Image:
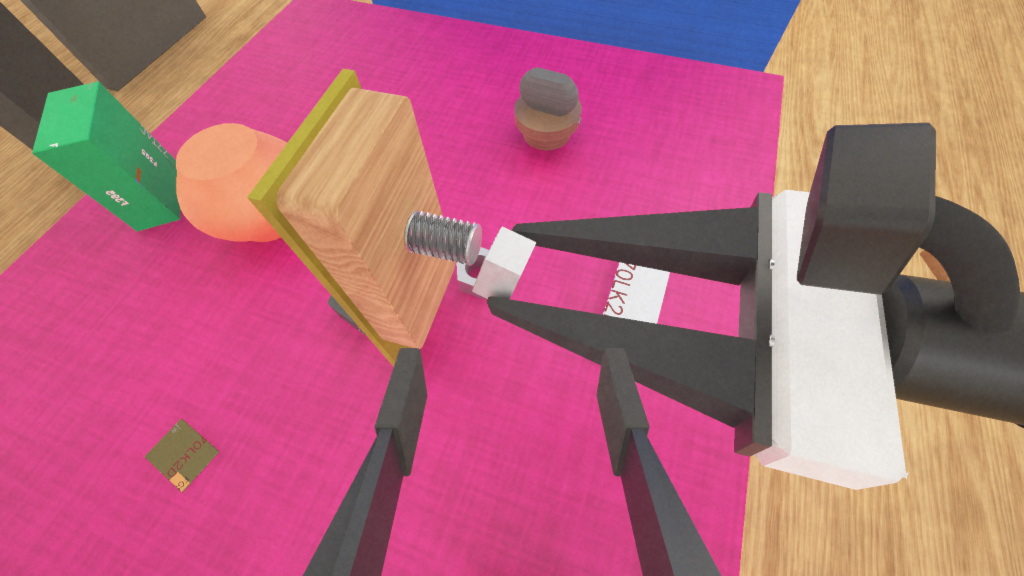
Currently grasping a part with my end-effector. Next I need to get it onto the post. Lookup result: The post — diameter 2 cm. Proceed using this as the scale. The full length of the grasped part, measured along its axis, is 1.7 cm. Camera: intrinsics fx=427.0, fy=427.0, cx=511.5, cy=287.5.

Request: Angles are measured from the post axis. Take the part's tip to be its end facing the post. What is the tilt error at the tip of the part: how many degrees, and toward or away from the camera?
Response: 8° toward the camera
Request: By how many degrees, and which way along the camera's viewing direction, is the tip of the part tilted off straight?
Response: 8° toward the camera
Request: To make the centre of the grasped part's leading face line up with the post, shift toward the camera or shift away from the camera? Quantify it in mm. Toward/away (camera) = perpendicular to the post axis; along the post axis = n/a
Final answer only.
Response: Toward, 7.1 mm
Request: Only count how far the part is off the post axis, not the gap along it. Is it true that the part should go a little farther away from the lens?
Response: No
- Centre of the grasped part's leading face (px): (488, 259)
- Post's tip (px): (475, 245)
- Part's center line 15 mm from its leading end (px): (517, 272)
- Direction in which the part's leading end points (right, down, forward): [-0.91, -0.42, 0.00]
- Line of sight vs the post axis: 75°
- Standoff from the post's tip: 5.4 mm
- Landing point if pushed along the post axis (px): (477, 256)
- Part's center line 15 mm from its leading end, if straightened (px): (519, 266)
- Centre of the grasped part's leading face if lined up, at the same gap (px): (487, 247)
